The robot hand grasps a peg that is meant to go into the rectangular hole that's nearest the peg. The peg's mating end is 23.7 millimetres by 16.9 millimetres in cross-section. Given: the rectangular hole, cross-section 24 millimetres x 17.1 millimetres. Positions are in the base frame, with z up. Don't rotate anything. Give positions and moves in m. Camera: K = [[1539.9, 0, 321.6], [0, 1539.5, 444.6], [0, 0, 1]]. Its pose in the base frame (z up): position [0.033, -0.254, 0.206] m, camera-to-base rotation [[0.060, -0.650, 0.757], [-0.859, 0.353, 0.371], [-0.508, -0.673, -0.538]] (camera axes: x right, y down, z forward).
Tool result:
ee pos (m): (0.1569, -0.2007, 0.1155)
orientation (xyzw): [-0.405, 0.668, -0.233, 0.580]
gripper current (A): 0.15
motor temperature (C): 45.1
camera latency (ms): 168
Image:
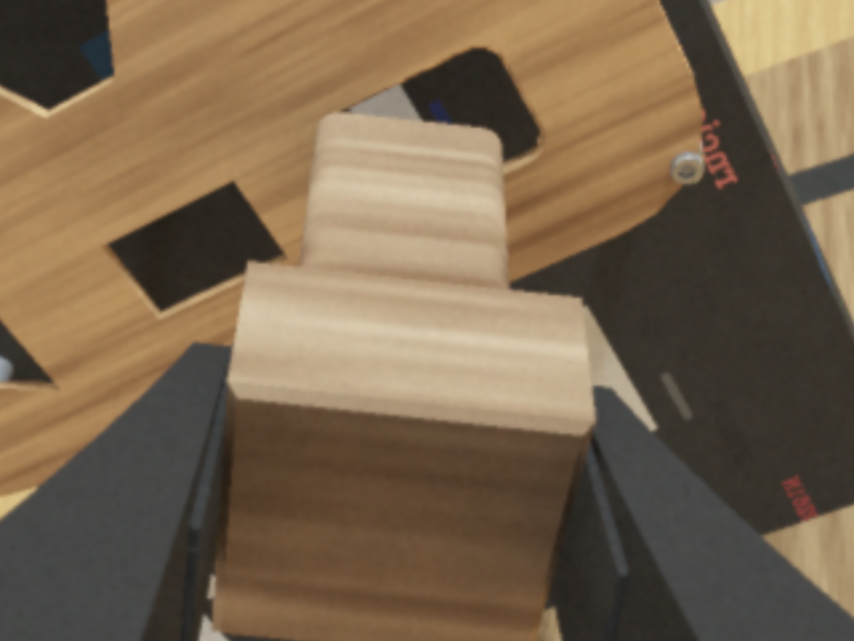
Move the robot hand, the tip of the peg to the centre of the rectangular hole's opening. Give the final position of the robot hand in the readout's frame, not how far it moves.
(0.1598, -0.2063, 0.1170)

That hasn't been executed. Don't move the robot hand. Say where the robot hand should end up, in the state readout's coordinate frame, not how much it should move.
(0.1569, -0.2007, 0.1155)
